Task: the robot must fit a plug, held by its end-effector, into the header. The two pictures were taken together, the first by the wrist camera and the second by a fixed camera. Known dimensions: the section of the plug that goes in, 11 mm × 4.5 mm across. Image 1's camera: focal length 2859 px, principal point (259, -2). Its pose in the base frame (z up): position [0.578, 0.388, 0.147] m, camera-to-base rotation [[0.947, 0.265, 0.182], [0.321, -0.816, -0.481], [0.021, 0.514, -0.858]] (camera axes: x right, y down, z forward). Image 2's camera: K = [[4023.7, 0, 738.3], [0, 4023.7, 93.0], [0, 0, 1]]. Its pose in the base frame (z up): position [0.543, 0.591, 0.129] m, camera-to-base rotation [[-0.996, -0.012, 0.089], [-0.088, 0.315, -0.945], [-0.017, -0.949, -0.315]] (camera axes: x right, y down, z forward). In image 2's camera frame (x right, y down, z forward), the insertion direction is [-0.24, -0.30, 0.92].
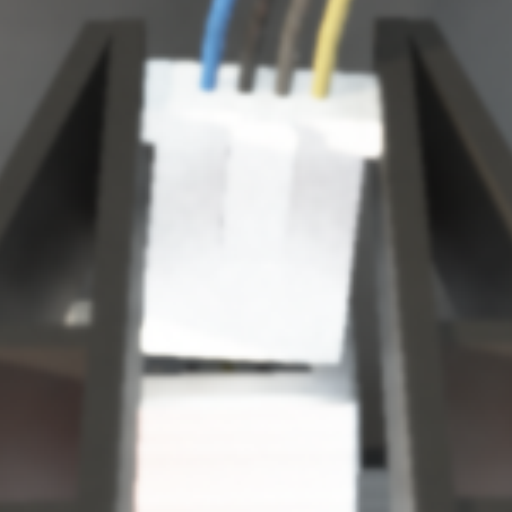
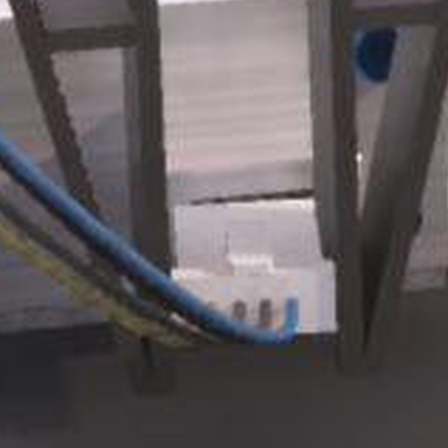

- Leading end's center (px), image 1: (239, 336)
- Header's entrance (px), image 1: (209, 347)
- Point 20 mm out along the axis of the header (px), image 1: (203, 44)
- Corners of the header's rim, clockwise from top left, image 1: (108, 322), (309, 319), (312, 373), (106, 376)
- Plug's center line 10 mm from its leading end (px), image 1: (254, 186)
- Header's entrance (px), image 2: (264, 221)
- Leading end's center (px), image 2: (244, 227)
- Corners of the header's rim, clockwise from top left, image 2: (191, 200), (333, 186), (336, 243), (194, 257)
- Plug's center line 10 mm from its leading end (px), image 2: (249, 275)
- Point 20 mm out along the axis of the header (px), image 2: (299, 309)
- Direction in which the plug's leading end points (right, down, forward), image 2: [-0.15, -0.34, 0.93]
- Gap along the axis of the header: 0.7 mm
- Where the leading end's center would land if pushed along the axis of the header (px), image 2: (243, 224)
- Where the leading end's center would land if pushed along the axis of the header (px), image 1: (239, 346)
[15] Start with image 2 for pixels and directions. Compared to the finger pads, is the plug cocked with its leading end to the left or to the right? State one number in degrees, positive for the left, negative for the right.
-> -5
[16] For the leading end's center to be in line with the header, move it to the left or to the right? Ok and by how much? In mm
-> 1.6 mm right
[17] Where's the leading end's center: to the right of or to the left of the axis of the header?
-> Left
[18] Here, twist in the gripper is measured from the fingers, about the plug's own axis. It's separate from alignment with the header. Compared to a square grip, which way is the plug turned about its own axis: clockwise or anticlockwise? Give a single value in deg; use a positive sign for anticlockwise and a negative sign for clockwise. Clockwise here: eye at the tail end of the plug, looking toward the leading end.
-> 0
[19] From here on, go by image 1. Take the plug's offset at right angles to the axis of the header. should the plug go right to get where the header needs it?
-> no
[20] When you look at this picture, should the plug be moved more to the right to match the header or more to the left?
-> left
